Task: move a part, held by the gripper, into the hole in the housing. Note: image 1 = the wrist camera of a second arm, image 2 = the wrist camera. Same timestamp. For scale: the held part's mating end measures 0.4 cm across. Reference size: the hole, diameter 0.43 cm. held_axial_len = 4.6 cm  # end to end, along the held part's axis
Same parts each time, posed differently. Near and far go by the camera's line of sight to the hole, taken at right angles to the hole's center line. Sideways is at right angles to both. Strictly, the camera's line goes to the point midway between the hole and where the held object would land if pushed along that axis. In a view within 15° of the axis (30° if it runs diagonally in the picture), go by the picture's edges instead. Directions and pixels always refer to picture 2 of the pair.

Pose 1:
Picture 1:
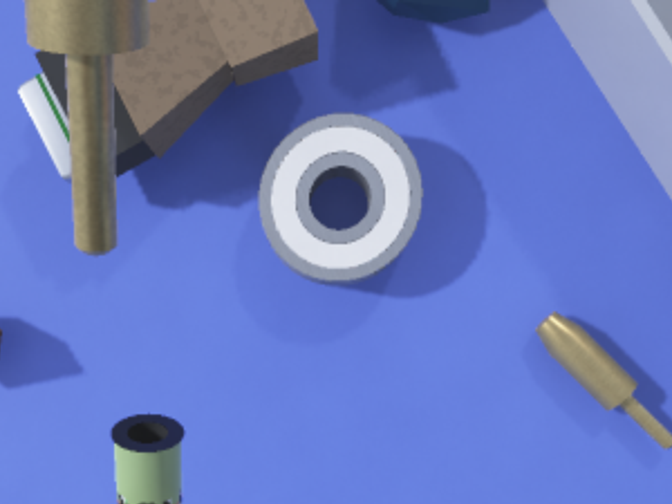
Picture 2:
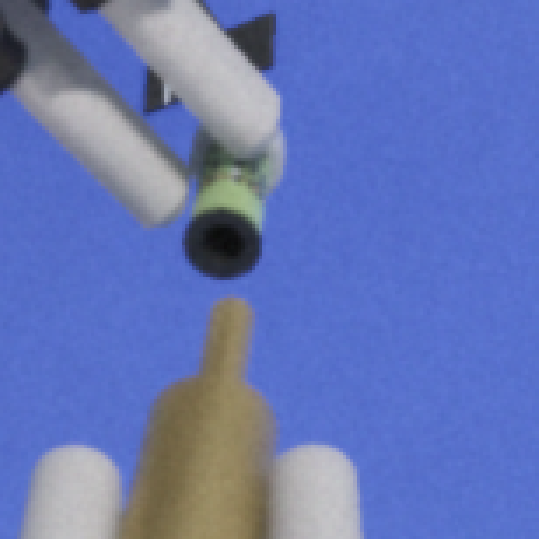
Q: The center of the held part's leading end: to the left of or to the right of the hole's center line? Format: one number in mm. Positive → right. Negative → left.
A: 1.9

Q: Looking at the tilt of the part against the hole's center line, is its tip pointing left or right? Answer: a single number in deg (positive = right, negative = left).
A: 1

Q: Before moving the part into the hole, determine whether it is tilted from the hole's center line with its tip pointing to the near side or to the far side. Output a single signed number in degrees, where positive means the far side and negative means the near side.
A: -1
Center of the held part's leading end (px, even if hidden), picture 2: (232, 313)
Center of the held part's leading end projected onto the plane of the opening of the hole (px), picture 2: (247, 210)

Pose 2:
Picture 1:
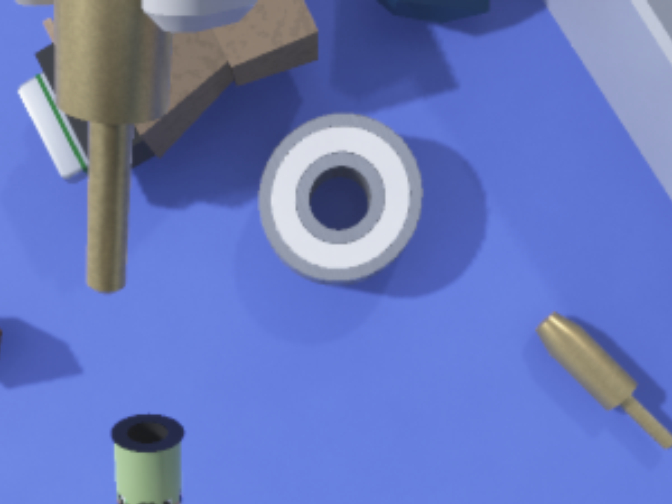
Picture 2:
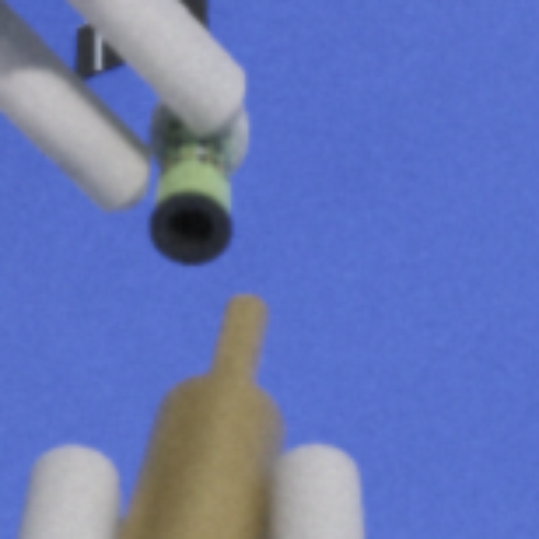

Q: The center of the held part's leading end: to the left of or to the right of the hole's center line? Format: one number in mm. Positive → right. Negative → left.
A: 5.4

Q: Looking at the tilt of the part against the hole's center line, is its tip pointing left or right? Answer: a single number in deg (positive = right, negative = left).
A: 6
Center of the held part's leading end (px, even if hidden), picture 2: (247, 310)
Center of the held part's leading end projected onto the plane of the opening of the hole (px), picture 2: (248, 230)

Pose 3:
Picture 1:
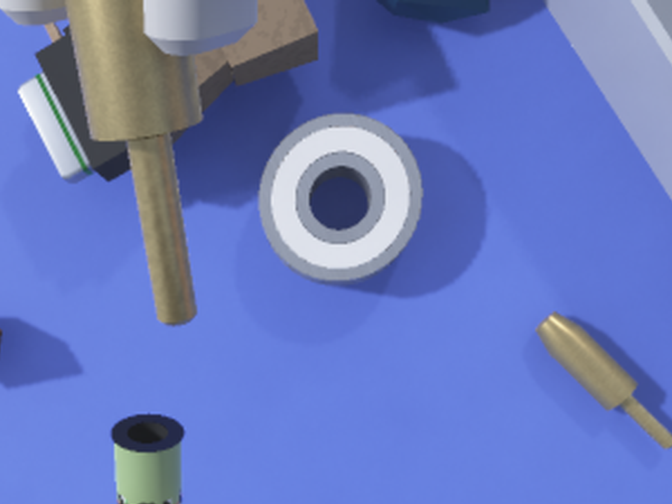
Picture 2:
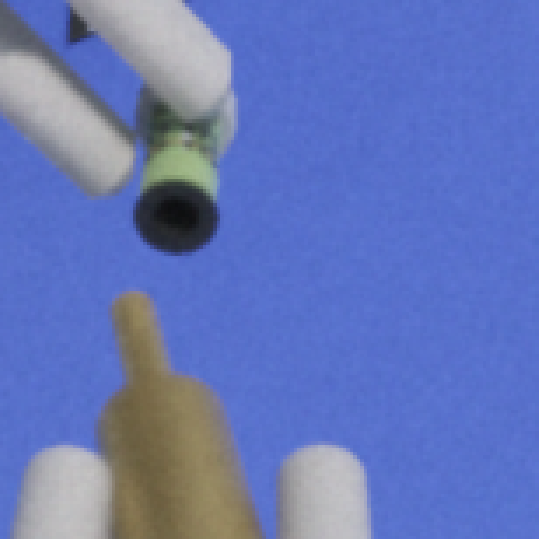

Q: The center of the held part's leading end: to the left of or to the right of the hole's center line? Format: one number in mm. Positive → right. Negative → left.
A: -3.0

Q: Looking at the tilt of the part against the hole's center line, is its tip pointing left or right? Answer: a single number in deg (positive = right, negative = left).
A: -11

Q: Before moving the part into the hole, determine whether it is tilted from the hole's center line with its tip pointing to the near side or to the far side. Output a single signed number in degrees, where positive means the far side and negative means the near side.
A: 2
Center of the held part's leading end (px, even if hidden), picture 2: (131, 307)
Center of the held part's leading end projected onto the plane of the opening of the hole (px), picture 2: (141, 230)

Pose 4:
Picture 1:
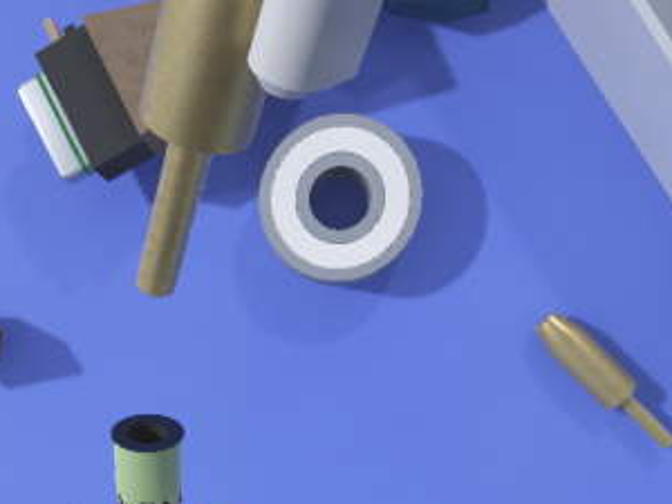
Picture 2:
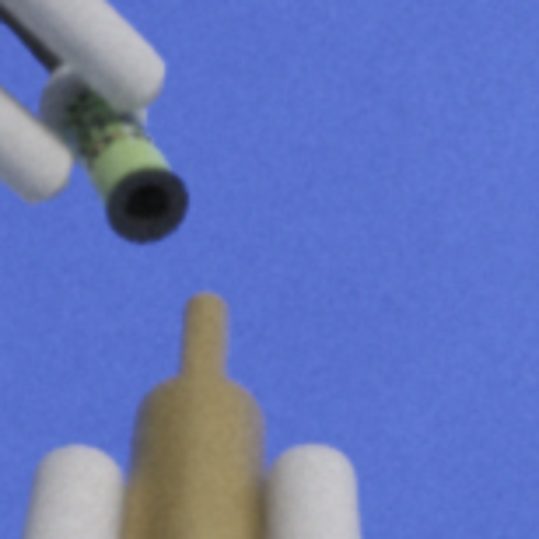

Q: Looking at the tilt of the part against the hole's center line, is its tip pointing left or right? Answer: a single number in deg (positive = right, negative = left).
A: 16

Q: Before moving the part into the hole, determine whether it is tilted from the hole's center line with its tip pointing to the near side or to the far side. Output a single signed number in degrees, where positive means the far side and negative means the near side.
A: 9
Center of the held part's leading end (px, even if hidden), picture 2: (206, 309)
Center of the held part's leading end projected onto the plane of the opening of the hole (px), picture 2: (159, 230)

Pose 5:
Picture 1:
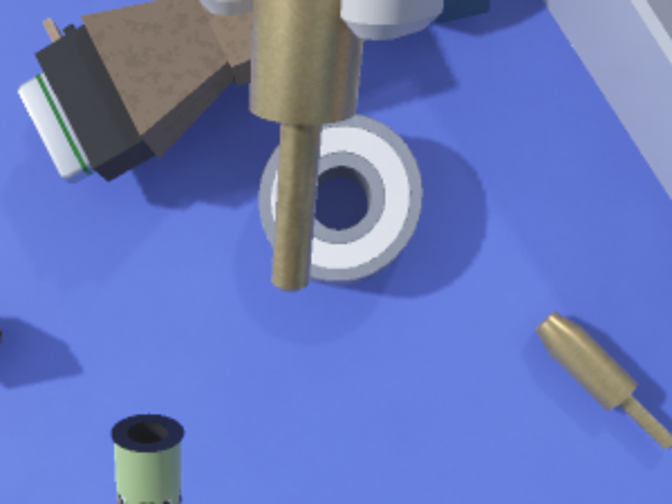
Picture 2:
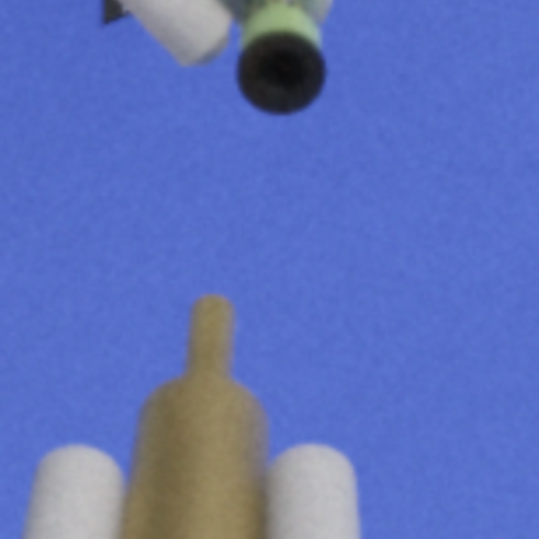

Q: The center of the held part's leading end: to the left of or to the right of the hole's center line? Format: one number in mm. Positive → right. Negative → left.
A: -5.4

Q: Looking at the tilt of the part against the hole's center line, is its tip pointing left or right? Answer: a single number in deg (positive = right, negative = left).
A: 1

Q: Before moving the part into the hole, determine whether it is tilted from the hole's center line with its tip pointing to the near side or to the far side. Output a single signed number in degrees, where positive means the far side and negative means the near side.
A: 0
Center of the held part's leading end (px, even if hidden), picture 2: (213, 311)
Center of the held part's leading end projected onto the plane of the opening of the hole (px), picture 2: (216, 240)

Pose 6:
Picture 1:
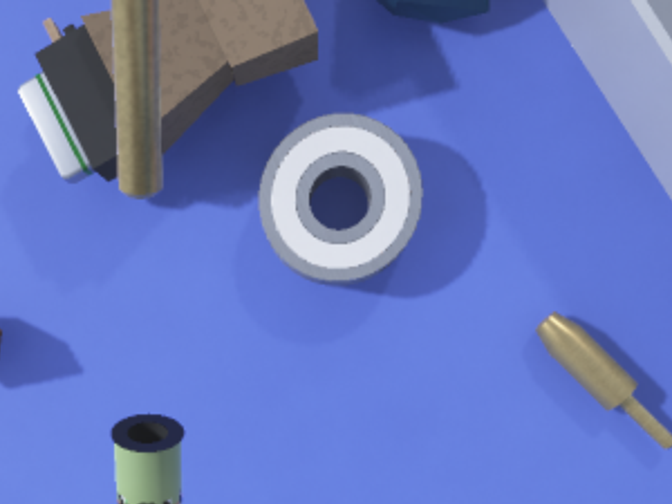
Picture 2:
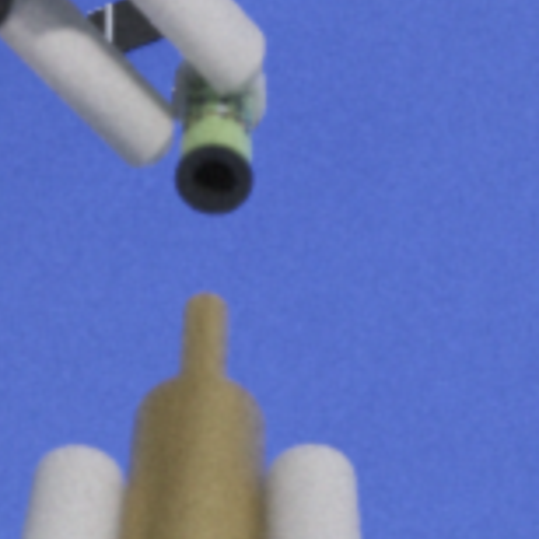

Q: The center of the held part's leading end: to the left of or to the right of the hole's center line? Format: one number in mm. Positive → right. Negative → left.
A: 0.0

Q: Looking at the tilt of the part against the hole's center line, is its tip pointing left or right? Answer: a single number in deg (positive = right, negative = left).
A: 0

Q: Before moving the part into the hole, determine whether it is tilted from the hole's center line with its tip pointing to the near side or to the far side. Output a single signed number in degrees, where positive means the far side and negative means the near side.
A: 0
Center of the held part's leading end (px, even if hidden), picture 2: (206, 309)
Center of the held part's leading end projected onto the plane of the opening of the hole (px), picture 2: (214, 179)
